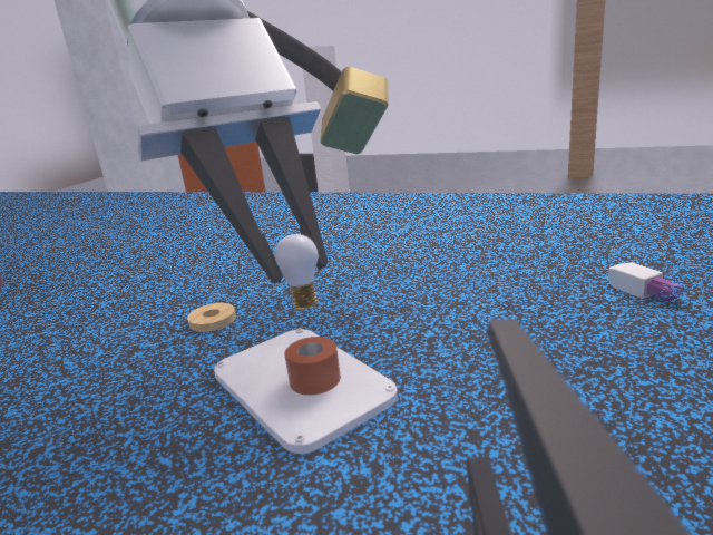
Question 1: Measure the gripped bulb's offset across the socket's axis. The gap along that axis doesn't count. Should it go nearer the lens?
Yes
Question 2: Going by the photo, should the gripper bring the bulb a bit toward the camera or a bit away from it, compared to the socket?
A bit toward the camera, 3.0 mm.
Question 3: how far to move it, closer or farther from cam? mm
closer, 3.0 mm
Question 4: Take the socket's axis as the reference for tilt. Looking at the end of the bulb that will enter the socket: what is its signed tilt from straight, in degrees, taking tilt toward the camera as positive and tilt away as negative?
7°
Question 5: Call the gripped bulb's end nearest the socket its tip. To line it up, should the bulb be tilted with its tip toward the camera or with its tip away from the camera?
Tilt it 7° with its tip away from the camera.
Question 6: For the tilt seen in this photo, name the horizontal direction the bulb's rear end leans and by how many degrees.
Left, 3°
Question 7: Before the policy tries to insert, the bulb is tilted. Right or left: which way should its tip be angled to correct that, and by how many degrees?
Left, 3 degrees
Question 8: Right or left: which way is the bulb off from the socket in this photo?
It's off to the right.
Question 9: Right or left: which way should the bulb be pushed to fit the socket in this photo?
It should be pushed to the left.
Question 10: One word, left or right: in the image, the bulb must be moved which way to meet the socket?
left
